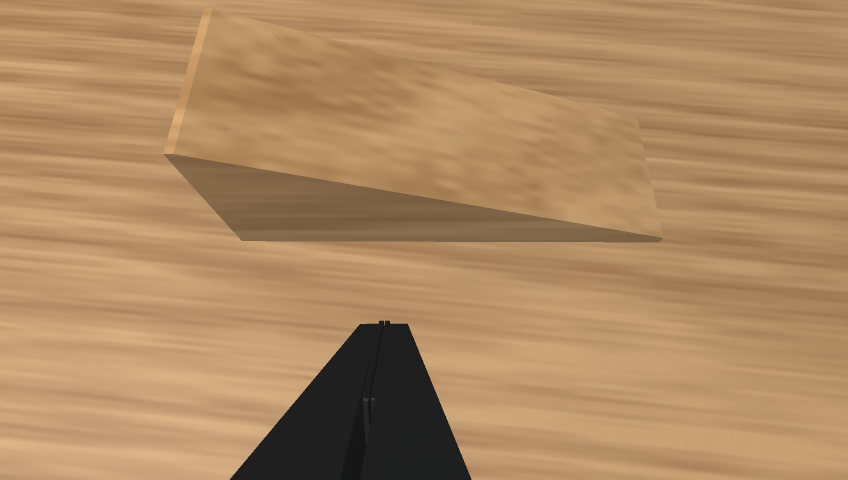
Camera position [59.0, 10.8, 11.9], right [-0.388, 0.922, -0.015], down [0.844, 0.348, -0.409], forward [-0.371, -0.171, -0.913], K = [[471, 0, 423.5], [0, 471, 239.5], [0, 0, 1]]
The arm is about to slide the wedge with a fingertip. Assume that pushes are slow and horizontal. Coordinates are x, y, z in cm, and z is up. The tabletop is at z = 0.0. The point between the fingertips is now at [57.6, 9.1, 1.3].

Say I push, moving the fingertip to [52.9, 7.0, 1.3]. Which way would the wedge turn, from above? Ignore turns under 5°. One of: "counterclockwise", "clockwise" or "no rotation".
no rotation

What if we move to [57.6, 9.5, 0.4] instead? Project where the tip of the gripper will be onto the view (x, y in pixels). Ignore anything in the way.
[404, 367]

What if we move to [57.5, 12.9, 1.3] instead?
[552, 420]

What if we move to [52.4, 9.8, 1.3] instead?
[494, 181]

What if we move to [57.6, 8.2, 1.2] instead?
[350, 339]

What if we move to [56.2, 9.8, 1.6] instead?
[440, 307]
